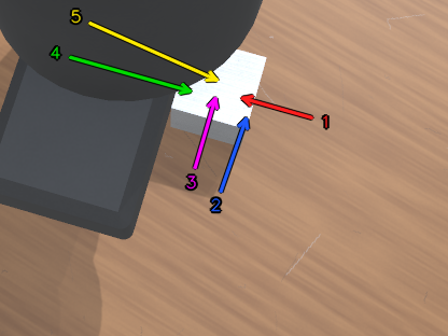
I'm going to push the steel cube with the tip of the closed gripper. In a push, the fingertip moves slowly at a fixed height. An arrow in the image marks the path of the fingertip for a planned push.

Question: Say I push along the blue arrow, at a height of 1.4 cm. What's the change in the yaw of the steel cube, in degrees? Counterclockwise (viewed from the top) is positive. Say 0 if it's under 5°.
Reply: 19
